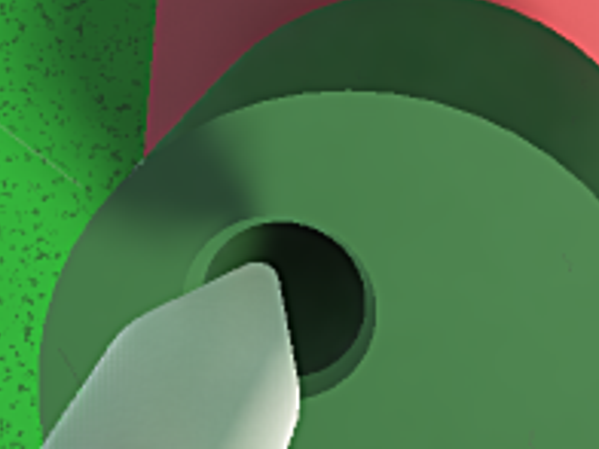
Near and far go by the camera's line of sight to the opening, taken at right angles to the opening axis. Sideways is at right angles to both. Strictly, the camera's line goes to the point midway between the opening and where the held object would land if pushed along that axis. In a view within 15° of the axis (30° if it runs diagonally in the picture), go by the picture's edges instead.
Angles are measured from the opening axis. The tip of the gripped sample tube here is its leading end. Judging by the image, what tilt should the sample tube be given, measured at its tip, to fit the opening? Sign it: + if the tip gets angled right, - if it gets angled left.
2°
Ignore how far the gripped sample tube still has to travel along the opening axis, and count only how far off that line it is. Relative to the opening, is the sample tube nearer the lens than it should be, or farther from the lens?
Nearer
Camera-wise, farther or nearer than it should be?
Nearer
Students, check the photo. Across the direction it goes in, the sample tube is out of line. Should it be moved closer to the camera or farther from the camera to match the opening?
Farther
